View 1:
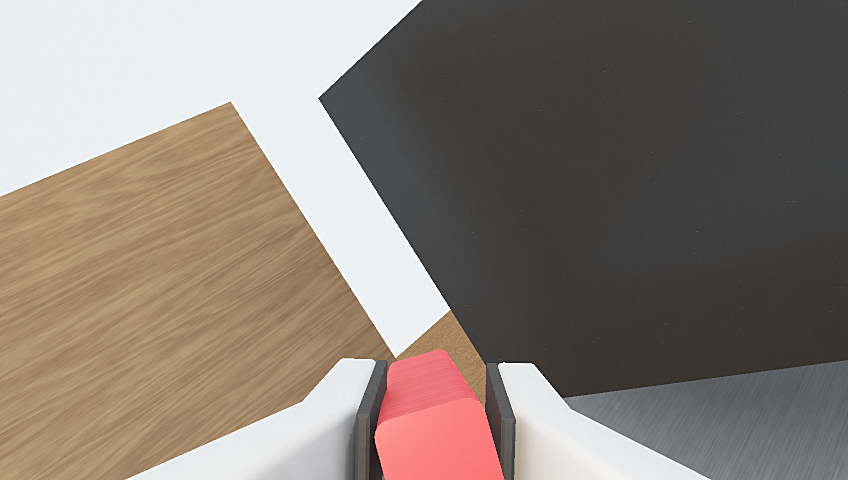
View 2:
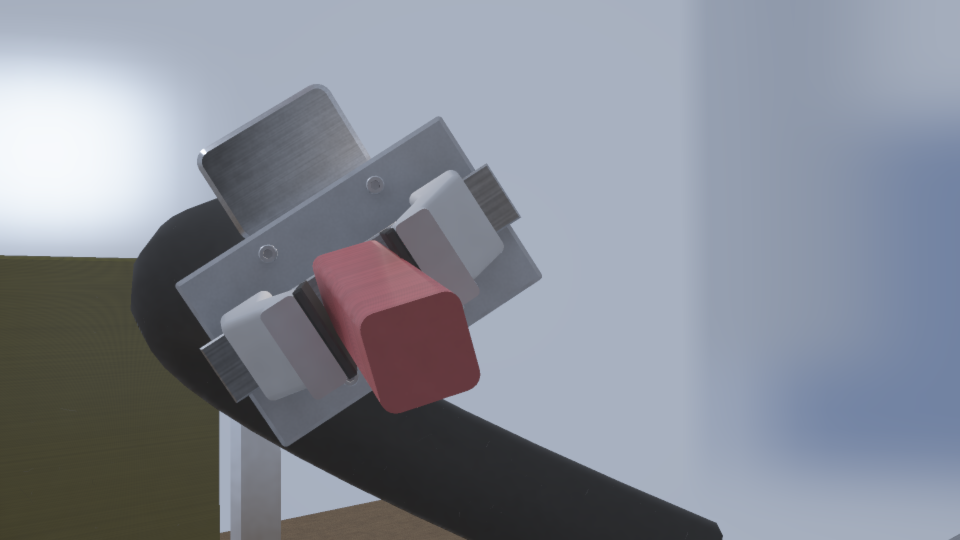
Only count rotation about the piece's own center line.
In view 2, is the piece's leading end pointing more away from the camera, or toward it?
Toward
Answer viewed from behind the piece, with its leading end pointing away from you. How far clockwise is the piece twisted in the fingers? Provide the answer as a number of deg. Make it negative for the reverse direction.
-17
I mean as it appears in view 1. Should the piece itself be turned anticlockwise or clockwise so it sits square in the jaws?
Clockwise
